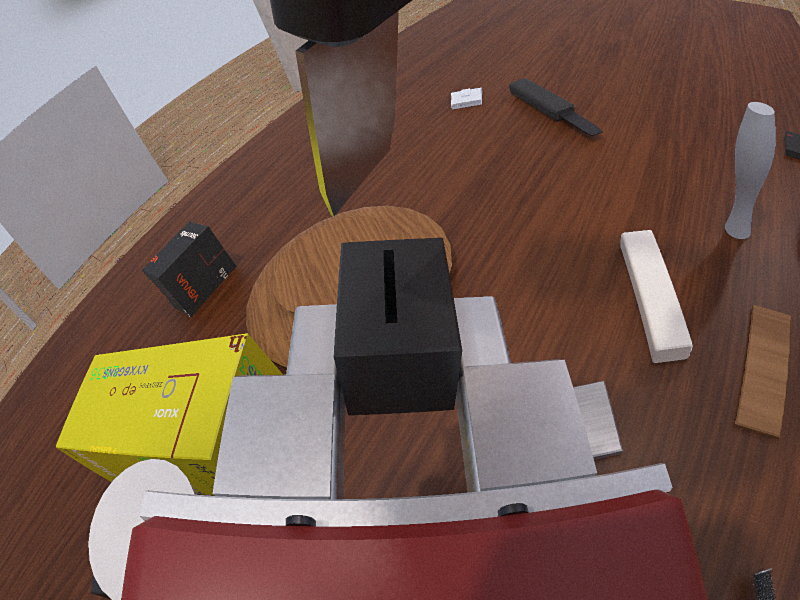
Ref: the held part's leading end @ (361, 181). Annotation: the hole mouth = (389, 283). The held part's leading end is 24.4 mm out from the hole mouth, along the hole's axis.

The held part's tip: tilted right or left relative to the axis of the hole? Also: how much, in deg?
Left, 2°

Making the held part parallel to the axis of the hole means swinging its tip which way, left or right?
Right

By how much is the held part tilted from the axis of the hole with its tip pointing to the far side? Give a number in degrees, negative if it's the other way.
+19

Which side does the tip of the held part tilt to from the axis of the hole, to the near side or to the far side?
Far side

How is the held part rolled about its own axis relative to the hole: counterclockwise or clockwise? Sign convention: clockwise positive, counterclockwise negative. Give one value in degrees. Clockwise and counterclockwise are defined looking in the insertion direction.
+33

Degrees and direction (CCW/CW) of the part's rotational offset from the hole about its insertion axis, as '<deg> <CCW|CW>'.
33 CW

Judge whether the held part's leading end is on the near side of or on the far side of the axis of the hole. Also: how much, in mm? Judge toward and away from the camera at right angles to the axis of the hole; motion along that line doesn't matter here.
Far side, 2 mm

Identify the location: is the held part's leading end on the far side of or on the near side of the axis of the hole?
Far side

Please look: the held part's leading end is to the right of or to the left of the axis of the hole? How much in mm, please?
Left, 4 mm

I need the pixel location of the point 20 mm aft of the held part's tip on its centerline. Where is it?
(356, 97)

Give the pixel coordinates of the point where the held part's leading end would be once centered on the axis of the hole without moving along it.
(384, 186)

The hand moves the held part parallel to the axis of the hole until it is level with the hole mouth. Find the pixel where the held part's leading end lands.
(370, 277)

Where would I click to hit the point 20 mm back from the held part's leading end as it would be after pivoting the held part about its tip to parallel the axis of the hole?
(352, 77)
